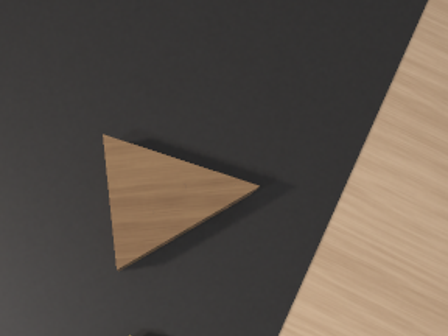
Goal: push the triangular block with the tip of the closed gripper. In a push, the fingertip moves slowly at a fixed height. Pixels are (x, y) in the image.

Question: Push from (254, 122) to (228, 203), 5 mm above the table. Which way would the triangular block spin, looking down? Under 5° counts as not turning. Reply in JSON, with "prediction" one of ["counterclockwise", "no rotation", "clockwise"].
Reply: {"prediction": "clockwise"}
